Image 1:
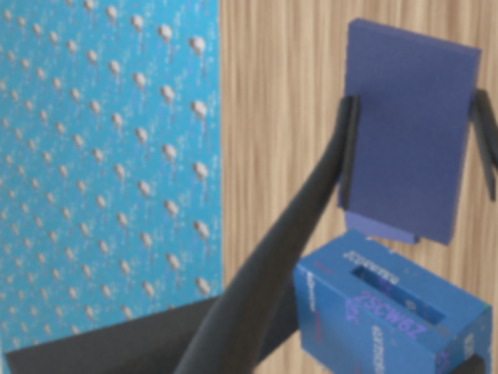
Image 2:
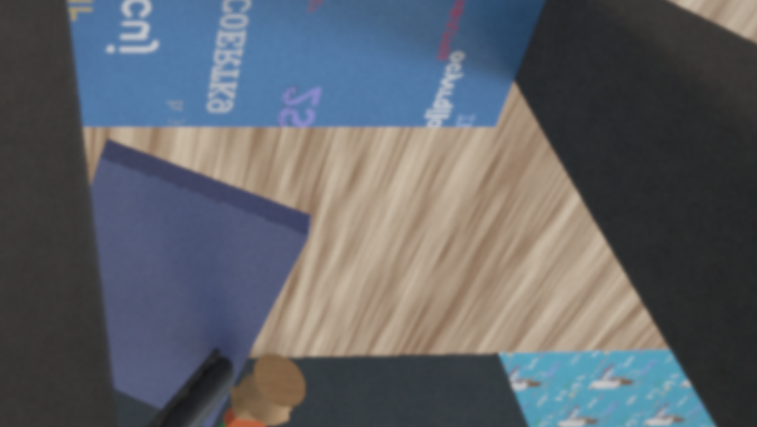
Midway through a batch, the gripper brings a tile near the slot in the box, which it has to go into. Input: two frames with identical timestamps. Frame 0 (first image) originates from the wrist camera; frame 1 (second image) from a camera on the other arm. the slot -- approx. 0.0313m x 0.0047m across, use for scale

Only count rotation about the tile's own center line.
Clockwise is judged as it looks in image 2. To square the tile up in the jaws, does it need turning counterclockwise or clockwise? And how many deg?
clockwise, 25°

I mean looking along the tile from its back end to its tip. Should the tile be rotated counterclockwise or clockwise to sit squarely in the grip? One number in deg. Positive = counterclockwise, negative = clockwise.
+25

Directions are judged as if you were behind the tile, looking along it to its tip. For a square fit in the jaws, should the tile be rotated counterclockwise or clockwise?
counterclockwise

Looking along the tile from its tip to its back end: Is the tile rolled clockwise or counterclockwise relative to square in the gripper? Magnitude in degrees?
counterclockwise, 25°

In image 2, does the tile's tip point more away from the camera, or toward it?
toward
